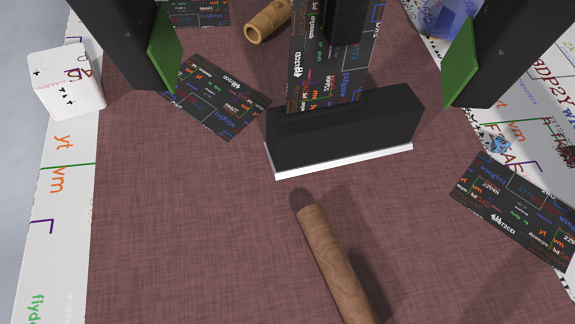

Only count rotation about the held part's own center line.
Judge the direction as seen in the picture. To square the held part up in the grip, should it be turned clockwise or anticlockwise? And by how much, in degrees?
Clockwise, 1°
